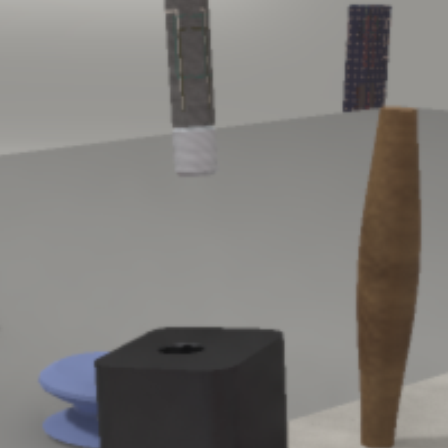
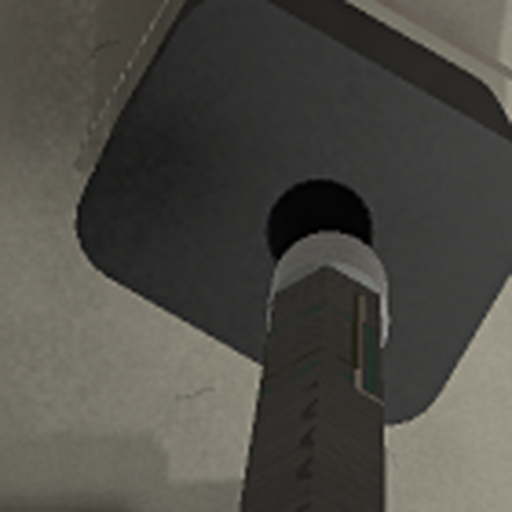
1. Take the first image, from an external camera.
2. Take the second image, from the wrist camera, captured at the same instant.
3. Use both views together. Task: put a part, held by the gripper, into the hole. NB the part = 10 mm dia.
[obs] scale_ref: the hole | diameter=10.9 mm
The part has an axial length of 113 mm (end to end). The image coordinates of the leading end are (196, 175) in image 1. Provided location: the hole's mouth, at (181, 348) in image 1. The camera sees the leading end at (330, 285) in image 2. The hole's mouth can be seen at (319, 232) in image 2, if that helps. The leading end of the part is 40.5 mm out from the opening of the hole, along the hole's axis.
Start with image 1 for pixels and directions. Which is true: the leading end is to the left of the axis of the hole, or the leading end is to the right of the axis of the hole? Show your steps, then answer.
Leading end at (196, 175), hole at (181, 348)
Gap along the axis ≈ 40.5 mm
Pushed straight in, it lands at (205, 347)
Its miss has a component of 23.5 px to the right
Scale that way ≈ 4.26 px/mm
Offset = 23.5 / 4.26 = 5.5 mm
Answer: Right

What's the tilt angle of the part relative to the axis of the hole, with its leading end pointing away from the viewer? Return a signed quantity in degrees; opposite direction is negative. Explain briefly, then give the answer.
If it were straight, the part would be seen about 84° from end-on
It's seen about 86° from end-on
Its rear end leans 86 - 84 = 2° away from the viewer, so its leading end points toward the viewer
Answer: -2
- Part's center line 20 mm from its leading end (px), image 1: (191, 87)
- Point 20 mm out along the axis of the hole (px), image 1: (177, 264)
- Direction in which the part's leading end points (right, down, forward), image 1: [0.06, 0.99, 0.15]
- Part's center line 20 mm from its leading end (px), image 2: (325, 358)
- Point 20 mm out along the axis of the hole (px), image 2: (322, 283)
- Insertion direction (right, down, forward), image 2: [0.00, -0.04, 1.00]
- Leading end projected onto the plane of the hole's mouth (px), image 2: (322, 181)

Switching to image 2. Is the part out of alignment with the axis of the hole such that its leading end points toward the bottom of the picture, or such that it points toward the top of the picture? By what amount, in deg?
0°
